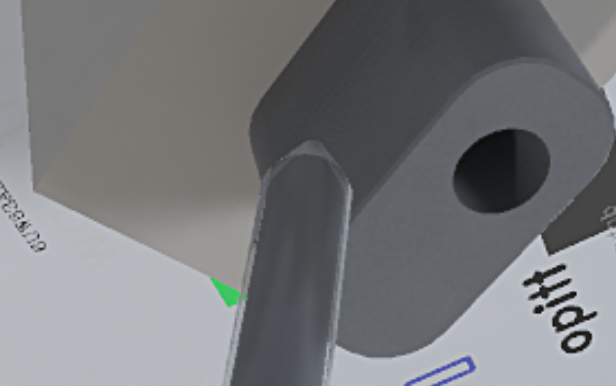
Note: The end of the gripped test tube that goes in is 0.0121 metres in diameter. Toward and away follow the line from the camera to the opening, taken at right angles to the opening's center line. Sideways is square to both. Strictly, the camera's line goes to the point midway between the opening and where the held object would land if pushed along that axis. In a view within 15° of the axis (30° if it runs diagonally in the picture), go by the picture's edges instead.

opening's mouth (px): (501, 172)
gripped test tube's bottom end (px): (312, 149)
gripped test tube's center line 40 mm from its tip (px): (284, 333)
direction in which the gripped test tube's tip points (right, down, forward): [0.14, -0.69, 0.71]
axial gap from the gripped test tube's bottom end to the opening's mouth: 0.06 cm
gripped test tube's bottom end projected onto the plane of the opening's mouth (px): (312, 147)
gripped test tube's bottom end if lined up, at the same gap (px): (502, 174)
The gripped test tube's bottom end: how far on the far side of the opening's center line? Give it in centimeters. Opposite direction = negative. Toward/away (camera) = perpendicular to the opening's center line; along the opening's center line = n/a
-1.80
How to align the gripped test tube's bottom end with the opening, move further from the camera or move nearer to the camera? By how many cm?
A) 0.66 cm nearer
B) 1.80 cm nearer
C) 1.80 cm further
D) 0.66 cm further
C
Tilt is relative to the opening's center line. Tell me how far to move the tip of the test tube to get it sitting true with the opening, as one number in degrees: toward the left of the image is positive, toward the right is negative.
14°
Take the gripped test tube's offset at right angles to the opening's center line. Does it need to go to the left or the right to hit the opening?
right
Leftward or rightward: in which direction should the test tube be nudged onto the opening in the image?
Rightward
